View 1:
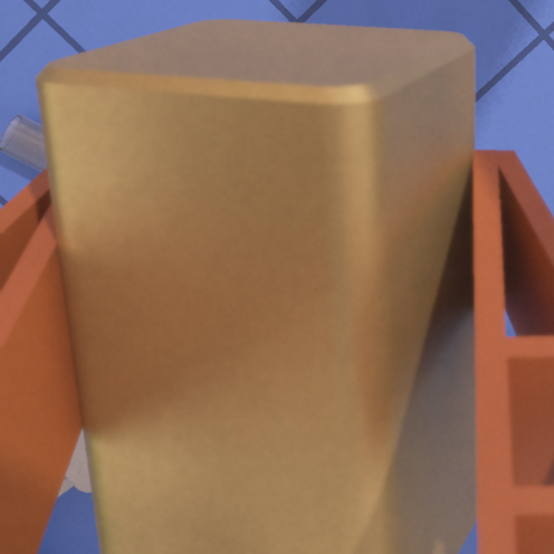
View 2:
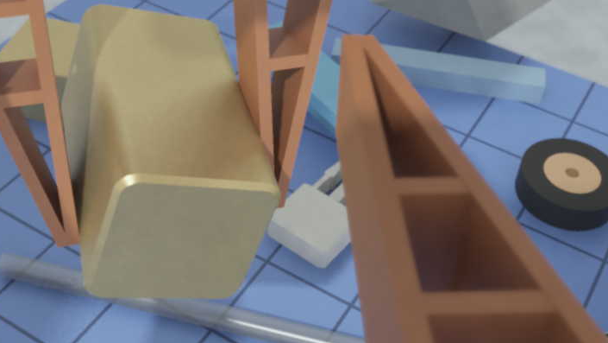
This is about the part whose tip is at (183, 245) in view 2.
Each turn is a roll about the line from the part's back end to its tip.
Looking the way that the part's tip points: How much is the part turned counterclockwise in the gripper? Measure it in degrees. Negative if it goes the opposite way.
+18
